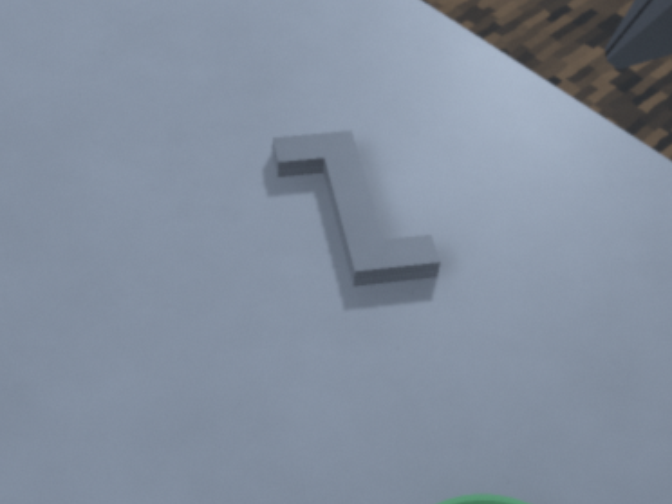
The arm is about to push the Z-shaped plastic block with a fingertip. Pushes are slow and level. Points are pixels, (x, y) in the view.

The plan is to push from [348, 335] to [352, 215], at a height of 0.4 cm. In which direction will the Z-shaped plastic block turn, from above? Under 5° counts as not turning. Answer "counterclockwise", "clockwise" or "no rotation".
no rotation
